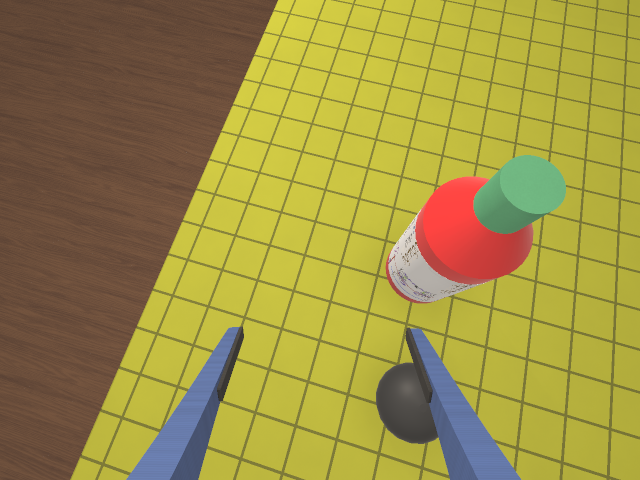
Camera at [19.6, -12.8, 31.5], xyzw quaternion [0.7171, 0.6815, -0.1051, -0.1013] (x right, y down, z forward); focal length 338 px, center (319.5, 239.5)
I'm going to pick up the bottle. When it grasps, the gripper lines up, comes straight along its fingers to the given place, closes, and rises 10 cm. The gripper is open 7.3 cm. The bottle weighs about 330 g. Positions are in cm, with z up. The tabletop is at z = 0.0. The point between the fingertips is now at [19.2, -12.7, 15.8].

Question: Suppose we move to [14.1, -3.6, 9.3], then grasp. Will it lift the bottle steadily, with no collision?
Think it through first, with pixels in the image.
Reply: Open fingertips: [400, 250] and [508, 251]
Their height above the table: 9.3 cm
Way in: clear.
The fingers overlap it by 4.2 cm from their tips.
Width at the pads: 6.2 cm
Once gripped, the pads press on it about 10° from head-on.
Weight: about 330 g
Center of mass: [446, 249]
The pads can hold that.
Answer: Yes

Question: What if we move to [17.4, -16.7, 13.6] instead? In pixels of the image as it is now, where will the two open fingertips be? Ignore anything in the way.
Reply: [179, 301] and [317, 302]

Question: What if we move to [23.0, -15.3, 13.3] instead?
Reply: [201, 417] and [351, 418]
